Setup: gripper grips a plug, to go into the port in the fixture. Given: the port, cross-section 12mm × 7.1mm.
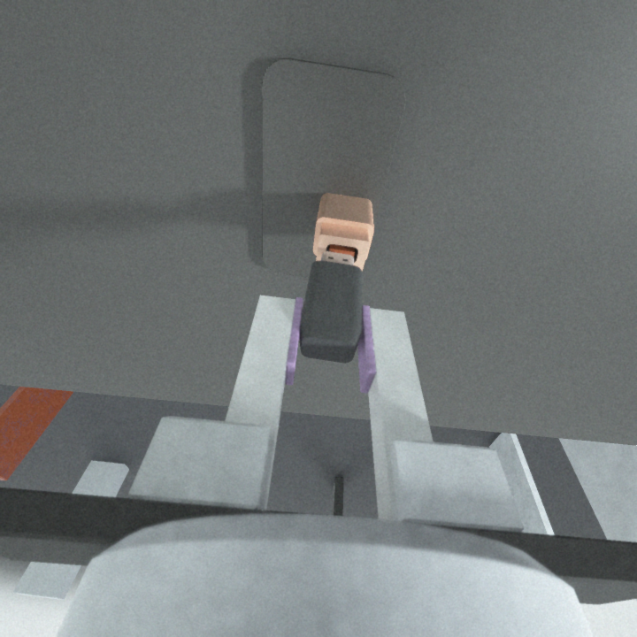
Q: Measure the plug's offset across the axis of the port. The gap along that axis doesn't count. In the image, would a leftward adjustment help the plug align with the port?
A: No

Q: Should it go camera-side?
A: Yes.

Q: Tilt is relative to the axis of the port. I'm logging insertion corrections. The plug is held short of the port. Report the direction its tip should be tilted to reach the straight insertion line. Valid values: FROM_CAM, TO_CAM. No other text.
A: FROM_CAM

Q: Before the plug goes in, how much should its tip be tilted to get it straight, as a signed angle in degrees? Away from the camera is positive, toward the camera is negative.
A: +1.8°

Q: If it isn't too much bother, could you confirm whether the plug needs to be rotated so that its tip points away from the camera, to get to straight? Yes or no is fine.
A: Yes
